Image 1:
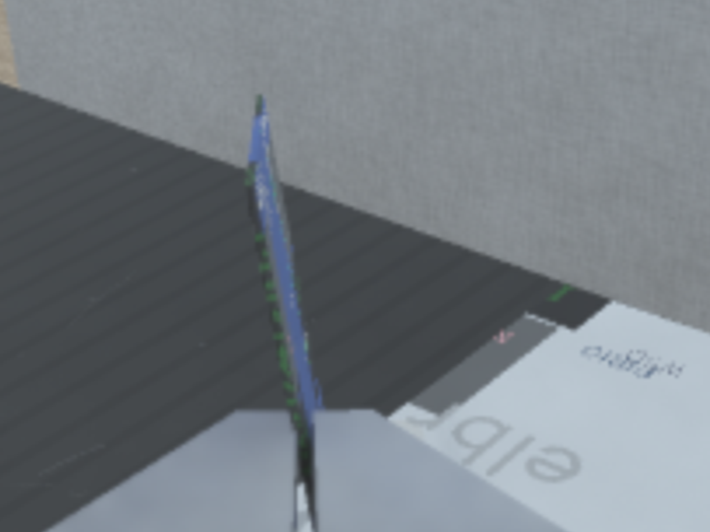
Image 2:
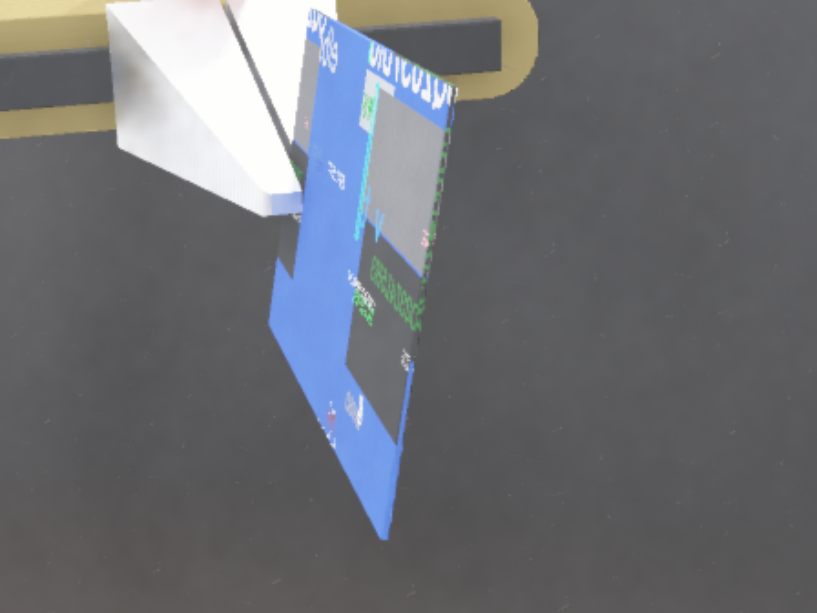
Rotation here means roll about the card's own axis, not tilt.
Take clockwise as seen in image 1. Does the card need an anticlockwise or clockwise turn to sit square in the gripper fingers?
Clockwise
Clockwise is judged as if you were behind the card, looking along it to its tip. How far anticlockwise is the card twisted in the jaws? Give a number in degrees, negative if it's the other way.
11
